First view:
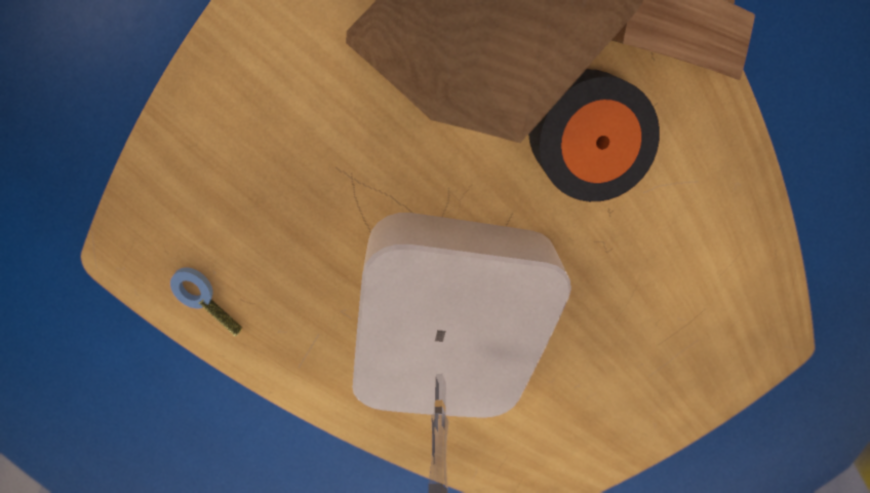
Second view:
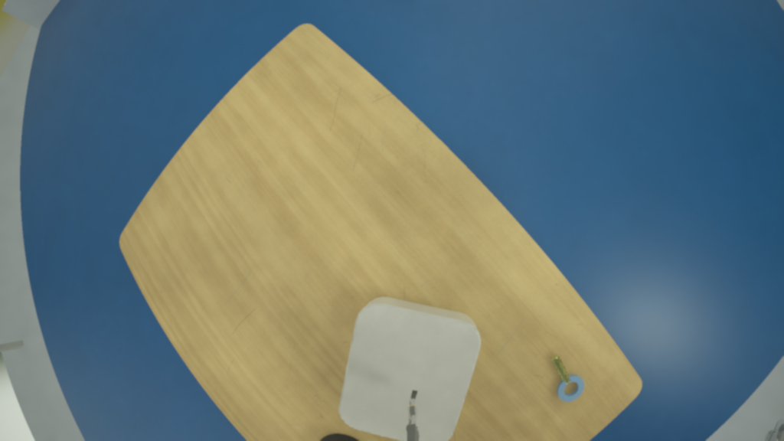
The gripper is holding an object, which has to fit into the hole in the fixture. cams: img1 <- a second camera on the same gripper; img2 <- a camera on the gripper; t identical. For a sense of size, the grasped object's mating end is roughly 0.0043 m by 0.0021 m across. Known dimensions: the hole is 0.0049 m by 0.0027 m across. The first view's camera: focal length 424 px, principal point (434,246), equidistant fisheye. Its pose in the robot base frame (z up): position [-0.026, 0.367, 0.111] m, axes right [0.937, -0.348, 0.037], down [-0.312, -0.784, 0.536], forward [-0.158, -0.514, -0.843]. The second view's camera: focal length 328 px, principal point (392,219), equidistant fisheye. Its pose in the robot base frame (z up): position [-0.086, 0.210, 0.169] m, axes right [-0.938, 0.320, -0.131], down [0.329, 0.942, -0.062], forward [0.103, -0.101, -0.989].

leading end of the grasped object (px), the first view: (441,376)
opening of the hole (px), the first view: (440,336)
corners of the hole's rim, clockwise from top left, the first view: (437,329), (446,330), (442,342), (434,341)
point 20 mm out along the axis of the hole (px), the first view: (443,387)
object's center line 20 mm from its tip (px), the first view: (439,440)
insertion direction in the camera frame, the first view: [-0.04, -0.54, 0.84]
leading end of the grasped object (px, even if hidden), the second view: (413,401)
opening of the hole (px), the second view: (414,394)
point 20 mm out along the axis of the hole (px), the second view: (410,414)
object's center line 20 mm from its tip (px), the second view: (412,418)
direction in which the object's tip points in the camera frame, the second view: [0.06, 0.20, 0.98]
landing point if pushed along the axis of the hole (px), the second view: (415,389)
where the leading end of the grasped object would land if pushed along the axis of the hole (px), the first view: (438,343)

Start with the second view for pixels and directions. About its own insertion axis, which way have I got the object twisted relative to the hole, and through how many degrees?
Counterclockwise, through 25 degrees.

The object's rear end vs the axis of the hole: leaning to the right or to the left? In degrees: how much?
3° right

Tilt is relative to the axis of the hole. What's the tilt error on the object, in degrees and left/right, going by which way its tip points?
3° left

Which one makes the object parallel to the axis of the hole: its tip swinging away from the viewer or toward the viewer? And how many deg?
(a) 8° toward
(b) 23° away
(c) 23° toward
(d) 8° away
a

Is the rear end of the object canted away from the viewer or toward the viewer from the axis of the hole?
toward

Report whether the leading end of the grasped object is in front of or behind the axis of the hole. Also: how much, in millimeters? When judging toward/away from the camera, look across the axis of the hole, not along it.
3 mm in front

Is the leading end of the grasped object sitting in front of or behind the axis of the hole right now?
in front

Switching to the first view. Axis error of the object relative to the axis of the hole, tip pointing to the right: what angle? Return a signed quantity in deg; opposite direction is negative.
4

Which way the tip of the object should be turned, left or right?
It should be turned to the left.
